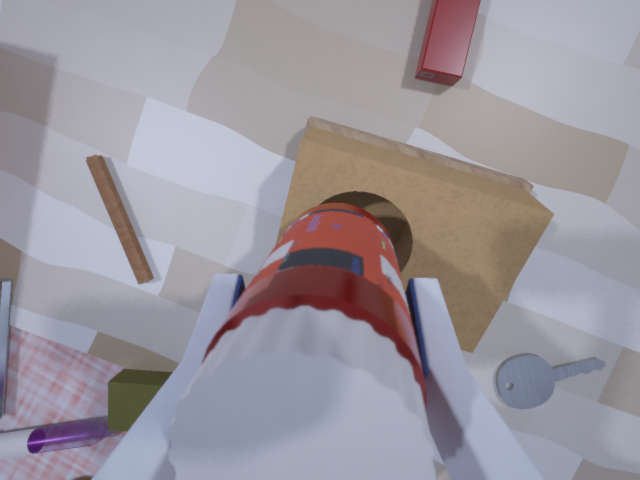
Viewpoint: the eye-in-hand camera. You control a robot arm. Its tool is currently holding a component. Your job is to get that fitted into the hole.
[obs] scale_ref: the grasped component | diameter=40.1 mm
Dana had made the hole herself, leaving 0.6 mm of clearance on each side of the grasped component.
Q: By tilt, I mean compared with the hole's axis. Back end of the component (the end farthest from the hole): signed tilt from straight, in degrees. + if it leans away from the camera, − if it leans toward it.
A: -7°

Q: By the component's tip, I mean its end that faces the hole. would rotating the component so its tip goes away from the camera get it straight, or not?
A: no

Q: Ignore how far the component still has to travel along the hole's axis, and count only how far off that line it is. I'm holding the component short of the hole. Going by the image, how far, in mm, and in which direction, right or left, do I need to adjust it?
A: 6.5 mm, right

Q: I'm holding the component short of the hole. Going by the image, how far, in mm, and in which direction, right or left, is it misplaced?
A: 6.5 mm, left

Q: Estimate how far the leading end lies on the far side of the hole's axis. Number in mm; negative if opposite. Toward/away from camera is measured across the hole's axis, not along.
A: 1.1

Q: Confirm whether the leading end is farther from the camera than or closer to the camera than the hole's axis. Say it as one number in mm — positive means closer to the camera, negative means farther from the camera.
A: -1.1

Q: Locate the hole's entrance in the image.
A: (356,243)

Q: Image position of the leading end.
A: (336,257)

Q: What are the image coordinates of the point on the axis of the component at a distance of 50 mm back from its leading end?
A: (322,332)

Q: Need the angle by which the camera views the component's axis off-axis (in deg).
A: 21°

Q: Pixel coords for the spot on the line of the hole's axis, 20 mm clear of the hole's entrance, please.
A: (354,270)

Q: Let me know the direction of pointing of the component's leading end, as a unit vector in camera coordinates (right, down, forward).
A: [0.11, -0.30, 0.95]

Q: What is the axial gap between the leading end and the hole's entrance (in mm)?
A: 10.4 mm

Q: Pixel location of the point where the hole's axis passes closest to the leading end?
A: (355,256)

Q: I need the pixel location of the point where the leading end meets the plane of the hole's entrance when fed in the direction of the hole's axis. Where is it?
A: (338,244)
